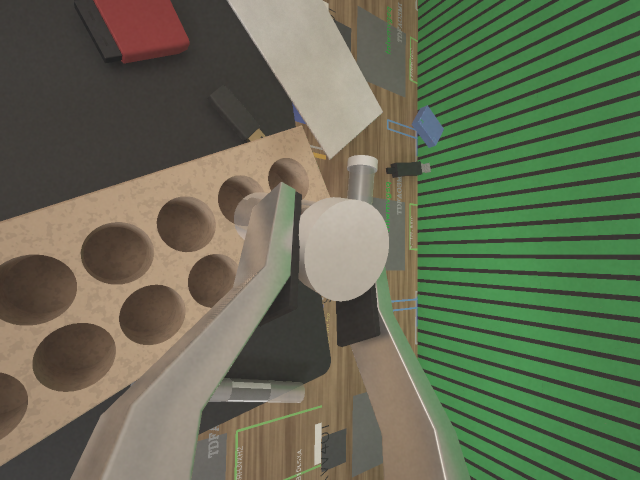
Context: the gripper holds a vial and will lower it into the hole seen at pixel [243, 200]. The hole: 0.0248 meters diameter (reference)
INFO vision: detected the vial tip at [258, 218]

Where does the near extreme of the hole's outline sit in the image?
[219, 207]

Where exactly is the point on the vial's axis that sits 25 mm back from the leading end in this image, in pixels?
[284, 227]

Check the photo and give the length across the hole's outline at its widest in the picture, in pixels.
52

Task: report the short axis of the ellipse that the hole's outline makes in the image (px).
47

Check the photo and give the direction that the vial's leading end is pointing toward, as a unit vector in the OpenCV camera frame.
[-0.51, -0.19, 0.84]

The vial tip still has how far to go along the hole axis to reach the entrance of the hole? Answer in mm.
27.7 mm

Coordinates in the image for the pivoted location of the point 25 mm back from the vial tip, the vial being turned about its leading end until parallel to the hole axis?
[288, 211]

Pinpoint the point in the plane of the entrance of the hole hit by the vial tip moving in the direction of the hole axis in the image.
[235, 223]

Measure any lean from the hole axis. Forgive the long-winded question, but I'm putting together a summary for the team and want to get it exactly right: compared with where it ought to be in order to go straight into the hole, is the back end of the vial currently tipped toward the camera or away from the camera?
Toward

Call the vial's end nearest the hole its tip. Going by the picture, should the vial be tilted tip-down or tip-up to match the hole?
tip-down

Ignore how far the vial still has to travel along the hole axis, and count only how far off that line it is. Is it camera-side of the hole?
Yes.

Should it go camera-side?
No.
